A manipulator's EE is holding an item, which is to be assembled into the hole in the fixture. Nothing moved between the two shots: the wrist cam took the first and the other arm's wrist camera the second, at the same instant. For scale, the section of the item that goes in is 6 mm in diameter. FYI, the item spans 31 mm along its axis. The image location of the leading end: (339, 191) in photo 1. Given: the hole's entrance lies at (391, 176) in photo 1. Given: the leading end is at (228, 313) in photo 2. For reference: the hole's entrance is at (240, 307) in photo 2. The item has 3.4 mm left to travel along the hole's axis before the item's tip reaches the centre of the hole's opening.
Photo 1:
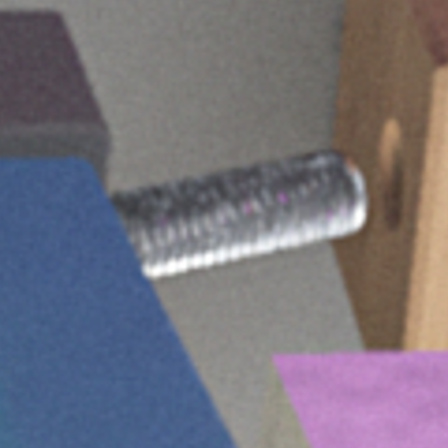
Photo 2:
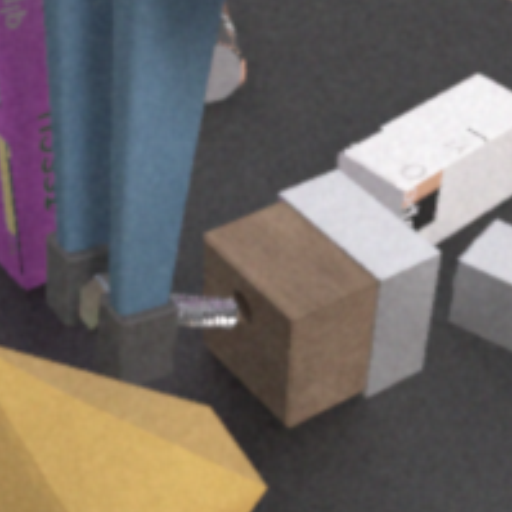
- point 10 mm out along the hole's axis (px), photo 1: (237, 180)
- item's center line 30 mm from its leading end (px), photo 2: (98, 303)
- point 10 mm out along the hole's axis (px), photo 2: (198, 326)
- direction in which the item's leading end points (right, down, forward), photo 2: [0.71, 0.01, 0.70]
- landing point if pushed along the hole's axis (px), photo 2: (243, 307)
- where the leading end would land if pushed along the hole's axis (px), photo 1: (392, 190)
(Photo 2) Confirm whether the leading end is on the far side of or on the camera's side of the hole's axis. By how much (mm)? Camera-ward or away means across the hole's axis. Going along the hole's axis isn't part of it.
camera's side, 0.9 mm
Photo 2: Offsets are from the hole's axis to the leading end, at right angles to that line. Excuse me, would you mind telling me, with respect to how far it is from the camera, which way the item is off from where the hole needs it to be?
Too near the camera
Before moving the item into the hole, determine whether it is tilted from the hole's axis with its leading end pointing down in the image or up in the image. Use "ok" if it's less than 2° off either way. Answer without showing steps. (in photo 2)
down
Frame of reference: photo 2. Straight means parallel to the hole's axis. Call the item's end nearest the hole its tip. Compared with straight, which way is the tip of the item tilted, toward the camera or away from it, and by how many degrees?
Away from the camera, 16°
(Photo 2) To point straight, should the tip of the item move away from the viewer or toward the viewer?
toward
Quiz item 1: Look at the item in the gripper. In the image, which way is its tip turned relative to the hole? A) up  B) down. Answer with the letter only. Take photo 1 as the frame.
A
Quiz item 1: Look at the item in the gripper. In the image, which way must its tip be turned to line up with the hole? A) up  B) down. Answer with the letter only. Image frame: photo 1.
B
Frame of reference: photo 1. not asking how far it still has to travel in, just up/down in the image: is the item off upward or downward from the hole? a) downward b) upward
a
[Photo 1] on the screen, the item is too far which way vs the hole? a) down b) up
a
